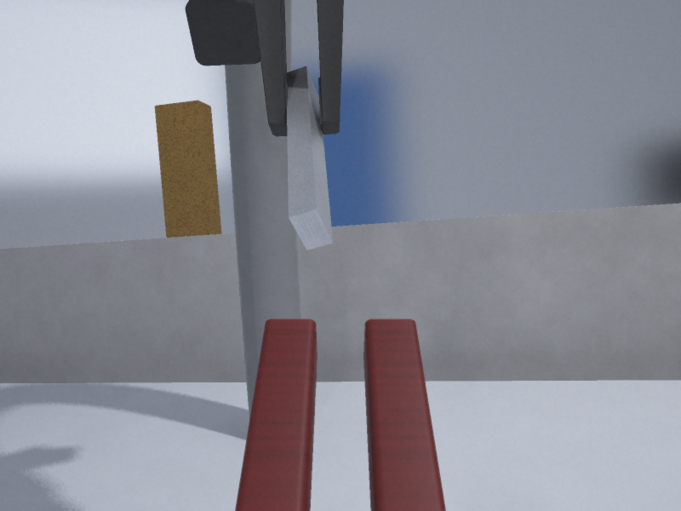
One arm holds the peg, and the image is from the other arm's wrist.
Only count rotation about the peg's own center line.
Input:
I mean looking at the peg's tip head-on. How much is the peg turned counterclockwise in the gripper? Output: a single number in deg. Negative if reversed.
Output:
17

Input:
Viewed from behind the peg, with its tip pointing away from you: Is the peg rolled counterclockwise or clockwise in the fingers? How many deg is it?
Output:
17° clockwise
